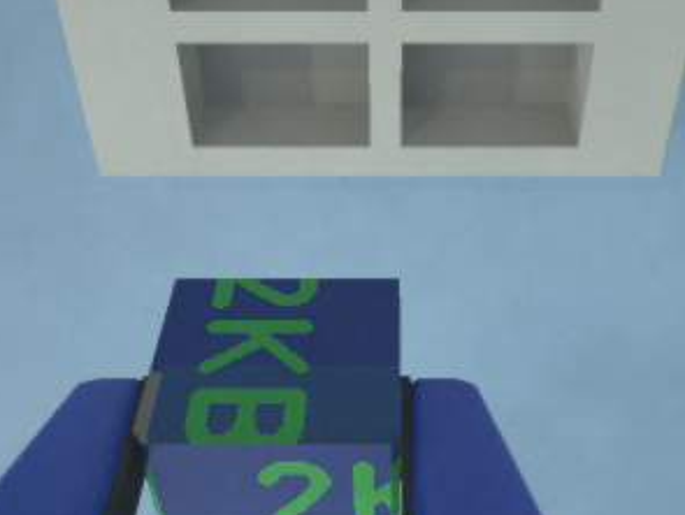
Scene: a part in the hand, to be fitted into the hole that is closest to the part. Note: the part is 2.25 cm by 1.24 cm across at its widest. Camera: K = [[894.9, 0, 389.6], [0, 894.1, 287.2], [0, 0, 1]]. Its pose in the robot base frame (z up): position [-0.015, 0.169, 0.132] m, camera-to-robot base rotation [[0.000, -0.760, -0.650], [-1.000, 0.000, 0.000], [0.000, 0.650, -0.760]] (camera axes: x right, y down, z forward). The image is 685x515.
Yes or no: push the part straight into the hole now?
No. Shift the part 6.1 mm left. Then push it straight in.
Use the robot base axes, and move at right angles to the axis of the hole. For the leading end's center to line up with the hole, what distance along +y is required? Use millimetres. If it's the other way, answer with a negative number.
+6.3
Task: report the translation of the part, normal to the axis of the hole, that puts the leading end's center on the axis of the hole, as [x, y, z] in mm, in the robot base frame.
[-0.2, 6.3, 0.0]
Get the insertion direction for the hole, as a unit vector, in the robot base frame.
[0.00, 0.00, -1.00]
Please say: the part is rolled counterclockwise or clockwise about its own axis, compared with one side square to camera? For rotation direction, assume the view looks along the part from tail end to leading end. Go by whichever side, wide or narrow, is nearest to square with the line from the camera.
counterclockwise
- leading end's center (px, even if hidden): (292, 318)
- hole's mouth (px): (277, 97)
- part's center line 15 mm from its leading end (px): (279, 427)
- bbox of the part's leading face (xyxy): [186, 279, 391, 354]
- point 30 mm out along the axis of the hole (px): (253, 218)
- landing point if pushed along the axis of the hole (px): (319, 96)
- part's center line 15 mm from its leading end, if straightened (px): (279, 427)
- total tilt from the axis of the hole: 0°
